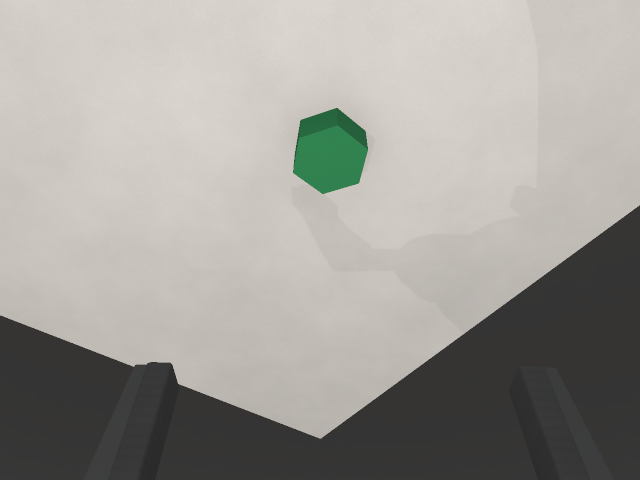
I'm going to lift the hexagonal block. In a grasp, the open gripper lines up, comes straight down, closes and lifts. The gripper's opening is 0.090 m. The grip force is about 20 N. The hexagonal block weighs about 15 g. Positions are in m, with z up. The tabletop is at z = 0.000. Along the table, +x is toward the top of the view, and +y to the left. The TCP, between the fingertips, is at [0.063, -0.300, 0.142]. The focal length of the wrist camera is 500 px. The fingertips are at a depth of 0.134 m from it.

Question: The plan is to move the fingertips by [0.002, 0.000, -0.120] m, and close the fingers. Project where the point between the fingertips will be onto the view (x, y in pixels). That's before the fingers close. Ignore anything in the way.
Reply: [336, 151]

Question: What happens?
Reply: The fingers miss it, and close on air.
